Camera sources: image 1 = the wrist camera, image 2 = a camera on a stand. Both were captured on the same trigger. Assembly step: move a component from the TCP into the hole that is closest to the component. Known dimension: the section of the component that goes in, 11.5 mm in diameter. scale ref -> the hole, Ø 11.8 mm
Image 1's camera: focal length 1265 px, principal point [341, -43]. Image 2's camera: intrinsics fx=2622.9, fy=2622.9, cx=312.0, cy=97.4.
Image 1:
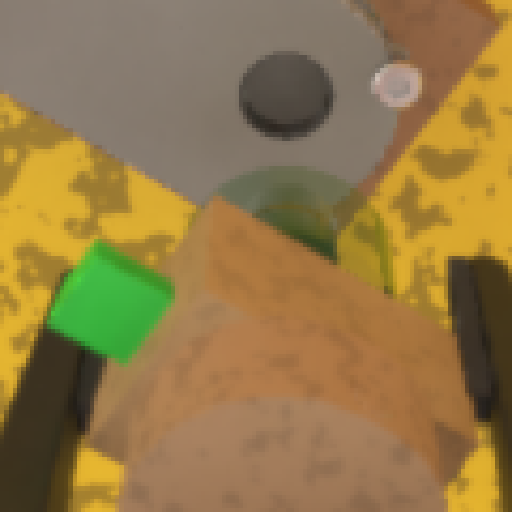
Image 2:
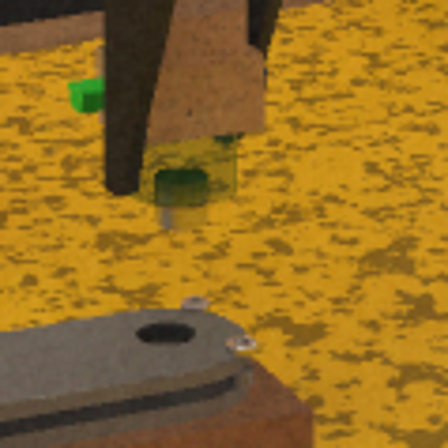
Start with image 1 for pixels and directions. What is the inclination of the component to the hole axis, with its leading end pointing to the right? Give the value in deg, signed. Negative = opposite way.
0
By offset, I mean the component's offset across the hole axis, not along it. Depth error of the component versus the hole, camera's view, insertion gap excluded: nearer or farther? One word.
farther
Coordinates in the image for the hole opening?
[286, 96]
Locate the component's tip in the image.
[286, 225]
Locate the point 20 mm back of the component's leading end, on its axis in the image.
[285, 327]
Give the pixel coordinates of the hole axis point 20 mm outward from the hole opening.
[285, 167]
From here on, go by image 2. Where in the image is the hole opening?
[165, 333]
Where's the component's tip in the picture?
[182, 222]
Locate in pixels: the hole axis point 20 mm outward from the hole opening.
[164, 246]
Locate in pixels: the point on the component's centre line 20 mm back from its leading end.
[180, 131]
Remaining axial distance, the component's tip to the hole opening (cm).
2.62 cm
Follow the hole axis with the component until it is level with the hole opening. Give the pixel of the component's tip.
[183, 337]
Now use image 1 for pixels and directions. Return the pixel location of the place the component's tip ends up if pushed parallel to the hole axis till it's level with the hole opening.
[287, 126]
